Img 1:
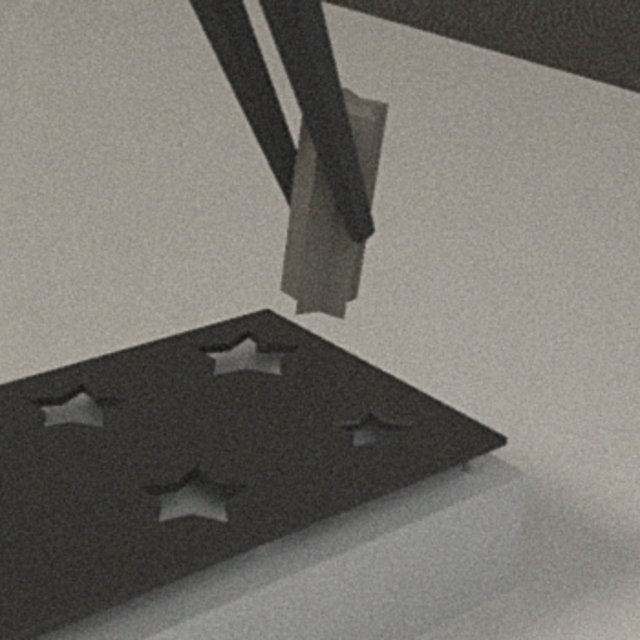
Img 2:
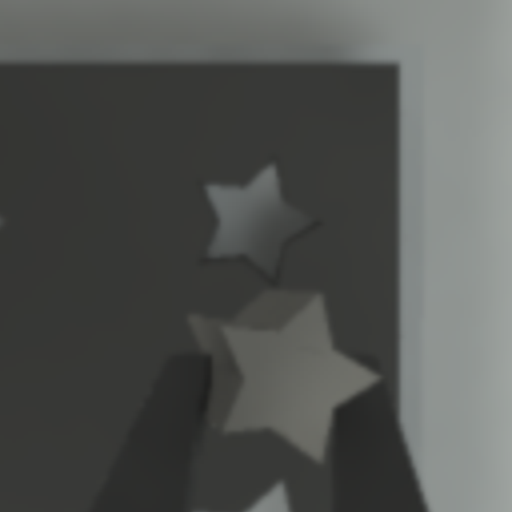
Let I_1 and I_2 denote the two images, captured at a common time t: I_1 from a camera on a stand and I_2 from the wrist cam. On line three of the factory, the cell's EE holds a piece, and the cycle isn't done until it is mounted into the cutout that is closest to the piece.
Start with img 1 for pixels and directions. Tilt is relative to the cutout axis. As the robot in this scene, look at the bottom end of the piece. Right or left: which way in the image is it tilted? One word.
left

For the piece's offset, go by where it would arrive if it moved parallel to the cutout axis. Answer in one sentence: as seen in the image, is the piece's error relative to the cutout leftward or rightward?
Its error is leftward.

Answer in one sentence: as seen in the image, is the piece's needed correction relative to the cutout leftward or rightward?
Its needed correction is rightward.

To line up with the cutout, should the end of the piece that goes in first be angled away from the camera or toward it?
toward

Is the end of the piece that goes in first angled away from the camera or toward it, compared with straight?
away

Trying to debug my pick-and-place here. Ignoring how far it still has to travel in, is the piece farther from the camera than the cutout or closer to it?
Closer

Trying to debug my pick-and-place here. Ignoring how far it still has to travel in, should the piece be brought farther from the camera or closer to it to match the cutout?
Farther
